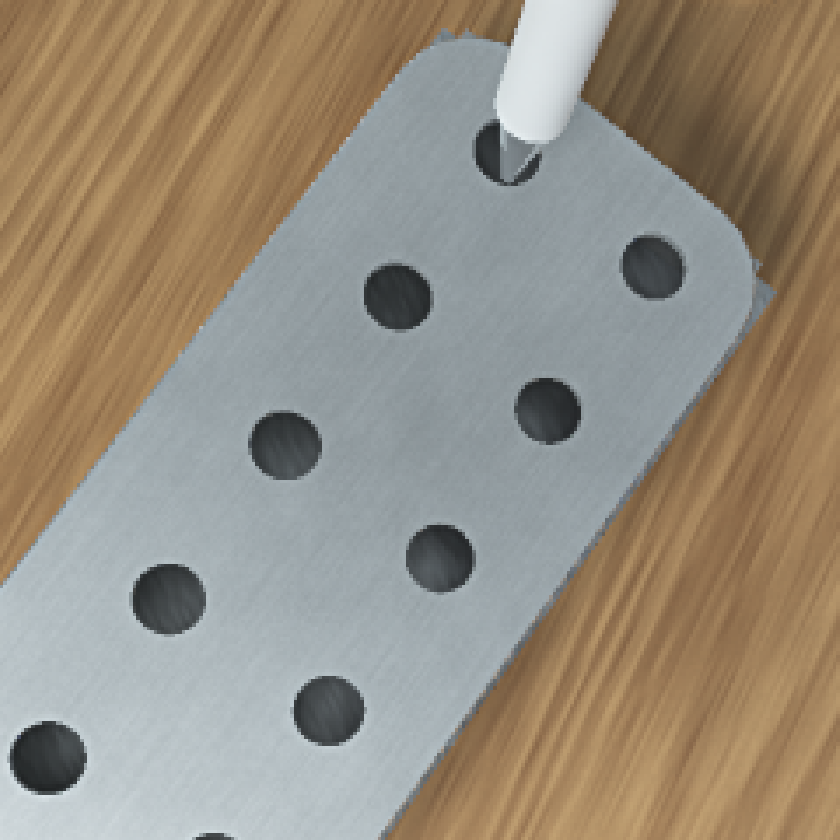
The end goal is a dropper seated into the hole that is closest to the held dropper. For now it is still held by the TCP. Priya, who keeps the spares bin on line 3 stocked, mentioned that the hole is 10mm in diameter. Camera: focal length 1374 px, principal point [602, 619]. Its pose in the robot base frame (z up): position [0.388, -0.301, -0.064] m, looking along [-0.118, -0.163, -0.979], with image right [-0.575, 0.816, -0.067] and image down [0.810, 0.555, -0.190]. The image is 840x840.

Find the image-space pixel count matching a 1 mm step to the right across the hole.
7.0
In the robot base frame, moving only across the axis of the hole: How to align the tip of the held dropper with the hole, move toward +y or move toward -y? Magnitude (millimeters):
2.1 mm -y
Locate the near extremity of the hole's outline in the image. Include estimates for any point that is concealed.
[497, 183]
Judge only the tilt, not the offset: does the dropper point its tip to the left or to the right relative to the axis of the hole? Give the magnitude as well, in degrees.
0 deg
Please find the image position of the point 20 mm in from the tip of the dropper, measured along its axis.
[533, 104]
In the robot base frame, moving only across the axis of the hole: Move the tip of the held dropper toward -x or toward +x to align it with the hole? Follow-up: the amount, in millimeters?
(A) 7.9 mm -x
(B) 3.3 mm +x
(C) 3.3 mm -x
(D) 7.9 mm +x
C
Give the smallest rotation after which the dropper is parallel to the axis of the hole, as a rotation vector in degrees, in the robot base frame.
[-3, 9, -3]
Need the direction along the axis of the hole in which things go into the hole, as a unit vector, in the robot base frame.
[0.00, -0.30, -0.95]
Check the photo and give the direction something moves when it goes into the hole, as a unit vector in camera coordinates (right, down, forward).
[-0.18, 0.01, 0.98]
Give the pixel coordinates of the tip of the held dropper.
[507, 177]
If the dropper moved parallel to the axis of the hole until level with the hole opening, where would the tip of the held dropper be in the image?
[507, 178]
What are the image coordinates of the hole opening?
[508, 151]
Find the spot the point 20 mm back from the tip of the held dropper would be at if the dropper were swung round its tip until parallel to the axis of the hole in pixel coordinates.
[525, 127]
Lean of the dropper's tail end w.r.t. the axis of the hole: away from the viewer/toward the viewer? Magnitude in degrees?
10 deg away
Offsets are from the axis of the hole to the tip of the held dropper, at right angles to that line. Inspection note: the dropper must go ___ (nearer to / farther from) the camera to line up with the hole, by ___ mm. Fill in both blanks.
Farther from, 3.8 mm
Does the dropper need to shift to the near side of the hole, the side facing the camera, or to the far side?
far
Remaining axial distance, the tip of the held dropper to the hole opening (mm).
0.3 mm
